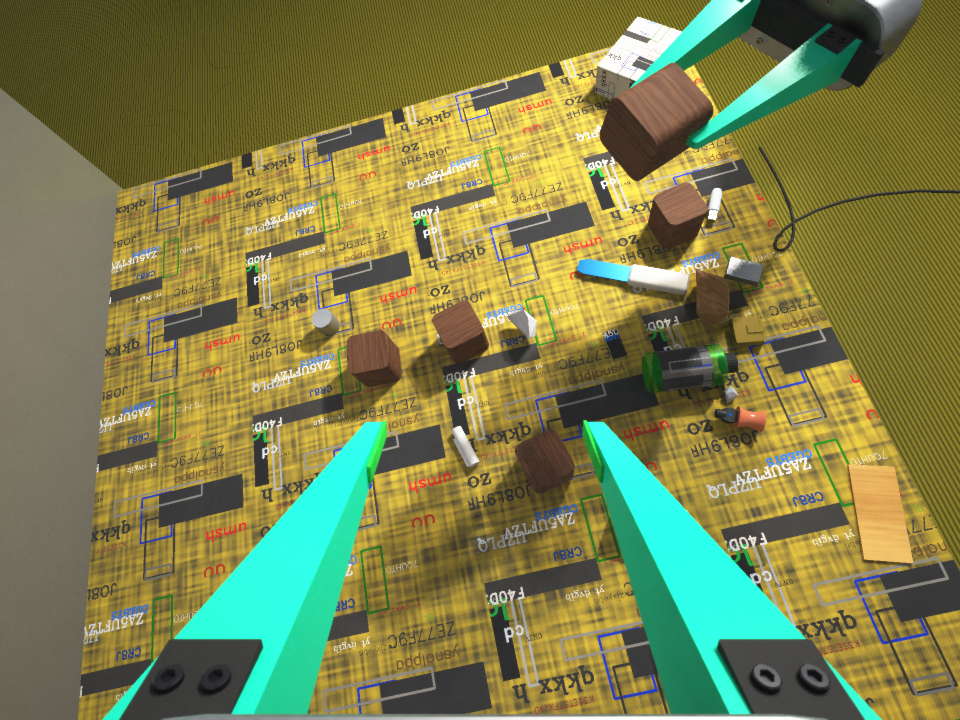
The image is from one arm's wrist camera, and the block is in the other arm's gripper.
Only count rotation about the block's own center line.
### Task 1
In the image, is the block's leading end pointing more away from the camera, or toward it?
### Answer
Toward
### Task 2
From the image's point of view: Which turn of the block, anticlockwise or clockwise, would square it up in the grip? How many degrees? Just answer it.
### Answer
13 degrees anticlockwise
